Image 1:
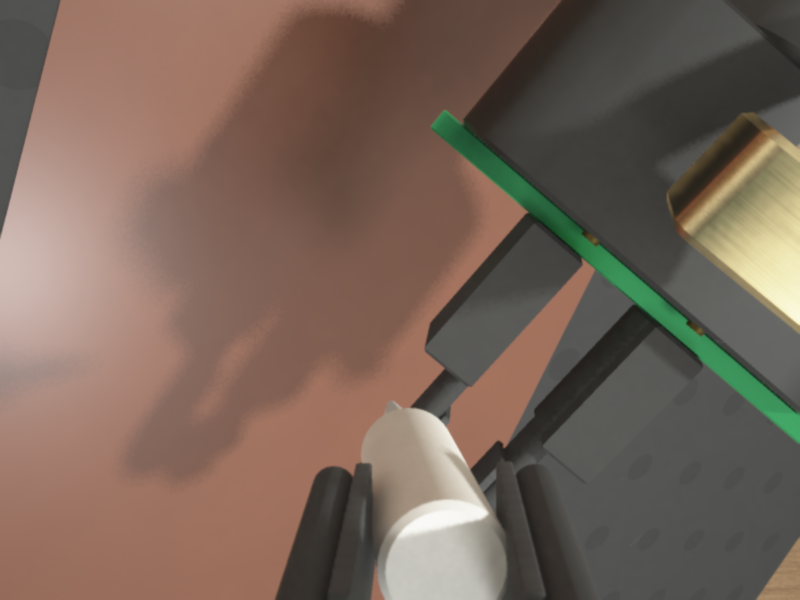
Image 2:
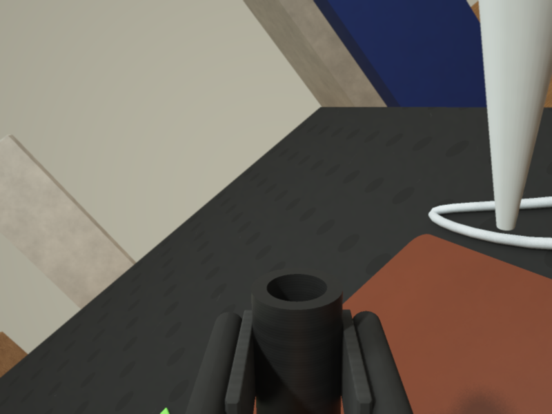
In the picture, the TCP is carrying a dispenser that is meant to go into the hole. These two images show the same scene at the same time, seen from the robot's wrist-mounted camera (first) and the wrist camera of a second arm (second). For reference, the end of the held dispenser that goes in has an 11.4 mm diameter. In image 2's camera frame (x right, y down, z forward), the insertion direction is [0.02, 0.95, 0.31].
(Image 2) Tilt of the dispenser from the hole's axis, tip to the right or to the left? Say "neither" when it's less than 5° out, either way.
neither

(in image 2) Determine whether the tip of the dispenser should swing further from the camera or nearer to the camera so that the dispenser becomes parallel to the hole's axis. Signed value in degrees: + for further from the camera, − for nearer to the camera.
-7

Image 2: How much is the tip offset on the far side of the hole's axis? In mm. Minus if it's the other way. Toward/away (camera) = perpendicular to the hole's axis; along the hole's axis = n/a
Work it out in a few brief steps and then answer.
Image 2: tip at [505, 226], hole at [296, 287]
Image 1: tip at [391, 405], hole at [413, 520]
Let g be the gap along the axis, d the offset away from image 2's camera, and s the offset to the right in image 2
s ≈ 32.6 mm
In image 2 it looks 7.9 mm out along the axis: 0.89 g + 0.44 d - 0.08 s = 7.9
In image 1 it looks -6.6 mm across the axis (right is positive): -0.74 d - 0.68 s = -6.6
Solving: g = 22.2 mm, d = -21.0 mm
So: -21.0
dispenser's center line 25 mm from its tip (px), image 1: [401, 434]
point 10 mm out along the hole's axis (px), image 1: [412, 536]
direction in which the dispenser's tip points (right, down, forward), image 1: [-0.10, -0.10, 0.99]
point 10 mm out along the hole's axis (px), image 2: [296, 239]
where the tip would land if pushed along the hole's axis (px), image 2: [489, 366]
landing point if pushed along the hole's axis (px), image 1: [395, 382]

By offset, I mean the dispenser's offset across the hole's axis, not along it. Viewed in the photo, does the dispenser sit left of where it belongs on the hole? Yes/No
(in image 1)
Yes

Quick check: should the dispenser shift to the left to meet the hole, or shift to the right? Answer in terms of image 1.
It should shift to the right.
